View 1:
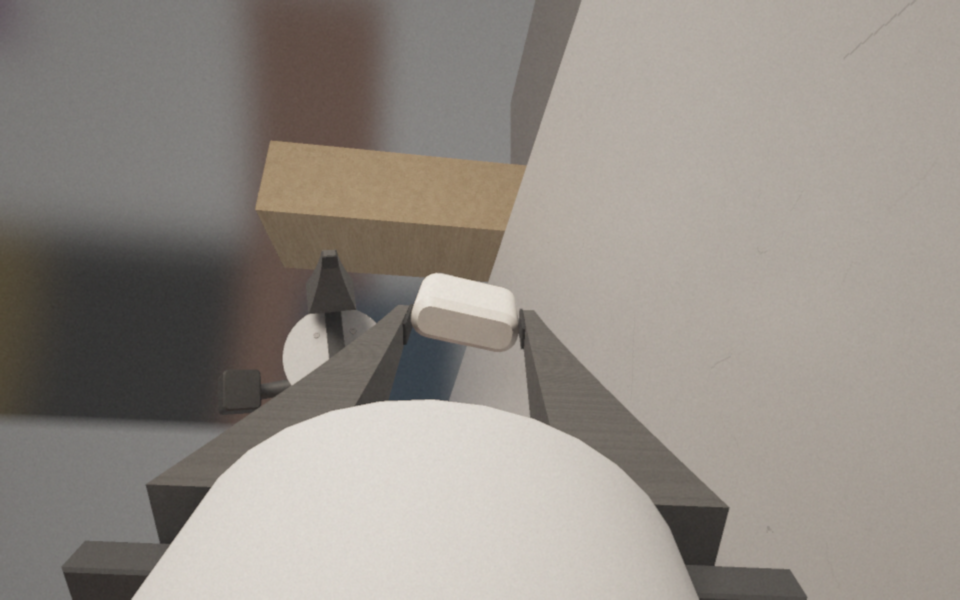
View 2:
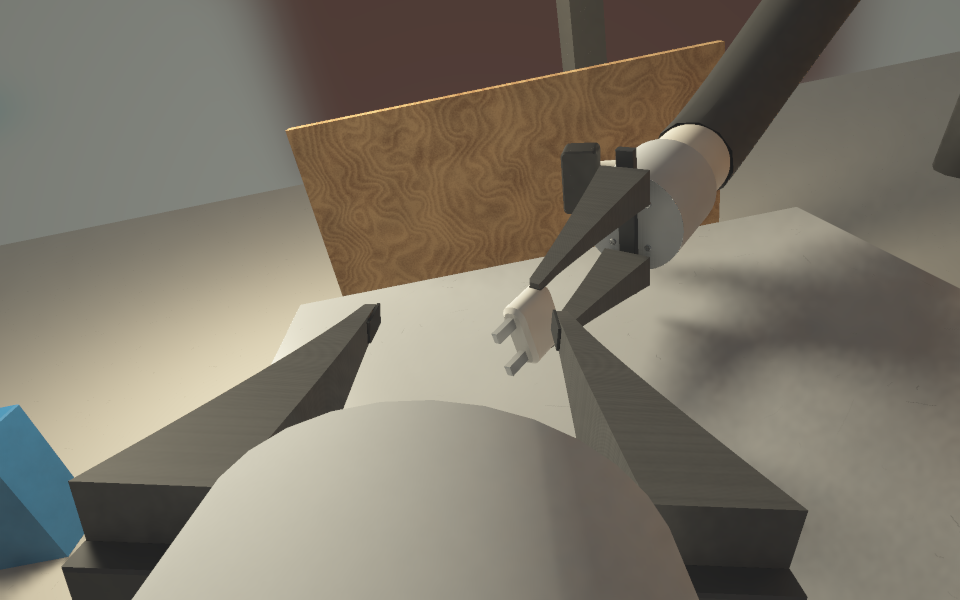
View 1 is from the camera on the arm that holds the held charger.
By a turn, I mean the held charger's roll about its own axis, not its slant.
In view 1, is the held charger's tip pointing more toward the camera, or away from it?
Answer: away
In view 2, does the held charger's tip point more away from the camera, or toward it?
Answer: toward
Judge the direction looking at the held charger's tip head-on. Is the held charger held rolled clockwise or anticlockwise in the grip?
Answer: anticlockwise
